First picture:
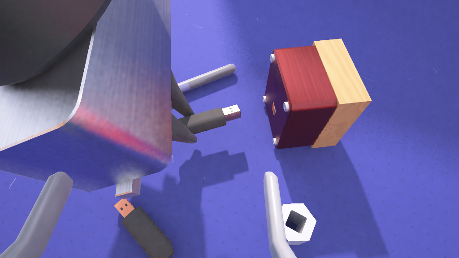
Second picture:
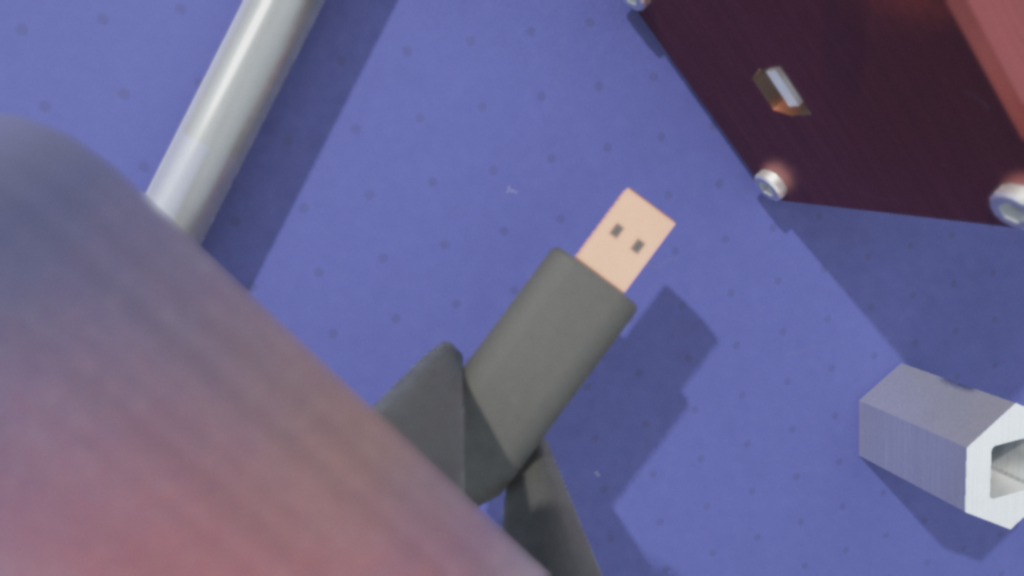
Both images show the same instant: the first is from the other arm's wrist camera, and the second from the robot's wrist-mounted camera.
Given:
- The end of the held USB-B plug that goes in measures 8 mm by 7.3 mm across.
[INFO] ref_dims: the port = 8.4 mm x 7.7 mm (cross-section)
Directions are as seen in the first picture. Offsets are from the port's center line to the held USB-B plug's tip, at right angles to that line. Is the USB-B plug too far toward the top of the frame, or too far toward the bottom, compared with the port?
Too far toward the top
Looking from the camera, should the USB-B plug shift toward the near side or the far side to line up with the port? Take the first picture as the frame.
Near side
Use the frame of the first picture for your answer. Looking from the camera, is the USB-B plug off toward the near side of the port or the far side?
Far side
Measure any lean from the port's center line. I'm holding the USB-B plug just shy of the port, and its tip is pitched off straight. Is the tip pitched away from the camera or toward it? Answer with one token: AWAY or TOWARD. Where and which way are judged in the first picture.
AWAY
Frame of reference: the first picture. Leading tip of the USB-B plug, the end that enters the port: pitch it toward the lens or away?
Toward the lens
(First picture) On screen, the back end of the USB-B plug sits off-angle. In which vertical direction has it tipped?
Down
